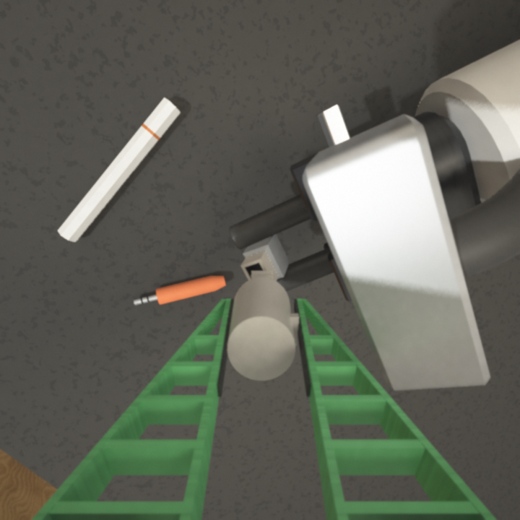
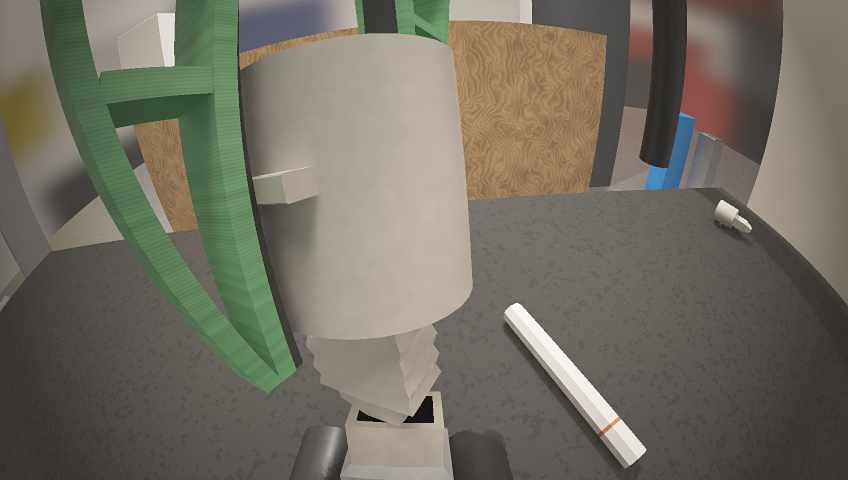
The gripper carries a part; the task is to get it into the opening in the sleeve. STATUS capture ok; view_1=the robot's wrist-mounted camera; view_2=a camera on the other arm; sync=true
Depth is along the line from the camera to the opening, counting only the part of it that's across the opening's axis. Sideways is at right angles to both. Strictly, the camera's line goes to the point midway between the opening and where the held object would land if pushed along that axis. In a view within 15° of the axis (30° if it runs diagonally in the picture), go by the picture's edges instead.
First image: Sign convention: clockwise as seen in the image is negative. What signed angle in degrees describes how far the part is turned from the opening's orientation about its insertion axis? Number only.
-26.3
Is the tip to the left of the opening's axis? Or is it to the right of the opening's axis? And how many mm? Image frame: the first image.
2 mm right
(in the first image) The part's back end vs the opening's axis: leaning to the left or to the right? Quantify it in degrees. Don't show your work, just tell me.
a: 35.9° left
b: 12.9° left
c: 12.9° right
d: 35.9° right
c
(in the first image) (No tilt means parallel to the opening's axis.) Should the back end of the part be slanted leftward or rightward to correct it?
It should be slanted leftward.
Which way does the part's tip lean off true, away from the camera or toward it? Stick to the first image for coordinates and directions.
Away
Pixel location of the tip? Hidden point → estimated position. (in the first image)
[262, 277]
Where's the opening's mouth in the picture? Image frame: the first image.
[257, 275]
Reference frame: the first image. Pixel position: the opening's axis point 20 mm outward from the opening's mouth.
[241, 304]
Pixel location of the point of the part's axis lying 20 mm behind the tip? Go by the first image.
[261, 307]
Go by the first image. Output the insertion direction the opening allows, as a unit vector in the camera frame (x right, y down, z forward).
[0.25, -0.44, 0.86]
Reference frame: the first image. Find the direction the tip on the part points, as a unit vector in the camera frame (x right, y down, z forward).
[0.00, -0.46, 0.89]
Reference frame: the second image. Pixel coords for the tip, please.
[388, 412]
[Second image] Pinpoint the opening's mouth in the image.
[396, 408]
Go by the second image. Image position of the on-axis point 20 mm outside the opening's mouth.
[392, 268]
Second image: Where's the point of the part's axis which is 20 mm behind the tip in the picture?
[356, 280]
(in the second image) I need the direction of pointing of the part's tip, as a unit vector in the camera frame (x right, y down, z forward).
[0.11, 0.95, 0.29]
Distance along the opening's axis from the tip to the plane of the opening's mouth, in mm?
1 mm
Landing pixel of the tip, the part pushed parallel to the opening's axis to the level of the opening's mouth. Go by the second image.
[388, 415]
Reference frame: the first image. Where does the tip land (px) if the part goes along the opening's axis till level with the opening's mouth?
[262, 276]
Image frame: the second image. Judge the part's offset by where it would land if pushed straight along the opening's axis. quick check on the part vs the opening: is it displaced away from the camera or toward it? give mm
toward the camera, 2 mm
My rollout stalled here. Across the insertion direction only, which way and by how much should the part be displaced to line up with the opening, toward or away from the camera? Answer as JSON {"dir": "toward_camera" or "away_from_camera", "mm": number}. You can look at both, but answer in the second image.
{"dir": "away_from_camera", "mm": 2}
